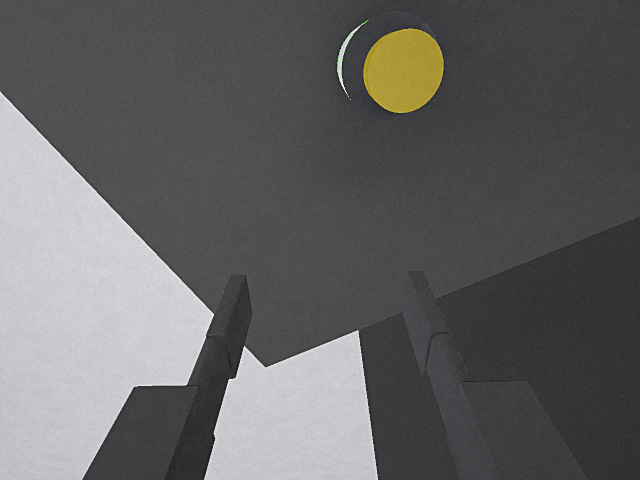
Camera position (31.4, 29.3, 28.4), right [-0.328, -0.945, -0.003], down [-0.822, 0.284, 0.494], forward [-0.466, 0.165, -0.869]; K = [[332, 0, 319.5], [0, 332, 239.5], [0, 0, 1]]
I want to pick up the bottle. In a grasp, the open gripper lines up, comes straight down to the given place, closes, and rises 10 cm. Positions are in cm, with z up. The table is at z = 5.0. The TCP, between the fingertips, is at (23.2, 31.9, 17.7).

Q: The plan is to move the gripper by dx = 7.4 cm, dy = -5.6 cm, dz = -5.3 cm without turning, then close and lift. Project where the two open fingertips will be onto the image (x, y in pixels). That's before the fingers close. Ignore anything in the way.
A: (318, 47) and (470, 42)

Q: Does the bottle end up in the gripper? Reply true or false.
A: true

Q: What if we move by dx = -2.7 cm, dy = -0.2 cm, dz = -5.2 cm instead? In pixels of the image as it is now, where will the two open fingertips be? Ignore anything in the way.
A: (289, 270) and (398, 268)

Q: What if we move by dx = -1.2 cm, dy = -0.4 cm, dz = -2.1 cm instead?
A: (277, 283) and (408, 280)

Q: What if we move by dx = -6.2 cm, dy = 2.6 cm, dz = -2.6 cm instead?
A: (262, 356) and (371, 354)

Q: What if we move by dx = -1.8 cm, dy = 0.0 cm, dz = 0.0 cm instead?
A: (267, 325) and (412, 323)
